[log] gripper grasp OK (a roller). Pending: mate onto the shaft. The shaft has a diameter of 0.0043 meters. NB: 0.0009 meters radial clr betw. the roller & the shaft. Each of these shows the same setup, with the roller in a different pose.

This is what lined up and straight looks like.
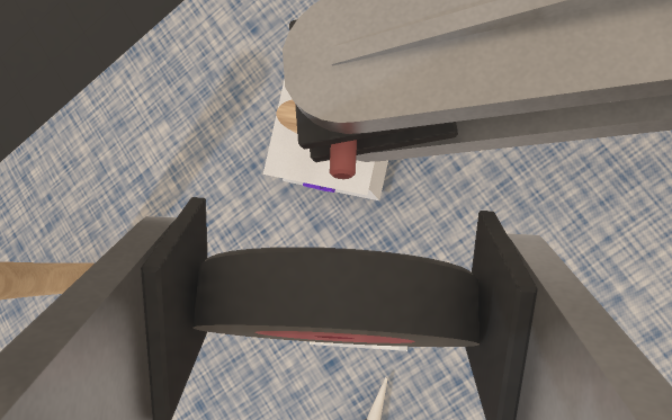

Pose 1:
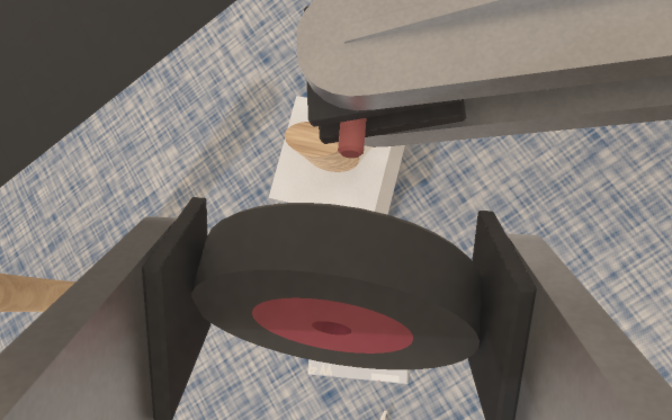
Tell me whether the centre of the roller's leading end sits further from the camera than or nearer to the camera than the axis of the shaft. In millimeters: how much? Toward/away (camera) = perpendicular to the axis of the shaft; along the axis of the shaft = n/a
further, 2 mm

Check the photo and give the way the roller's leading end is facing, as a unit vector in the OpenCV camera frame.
[0.17, -0.86, 0.48]
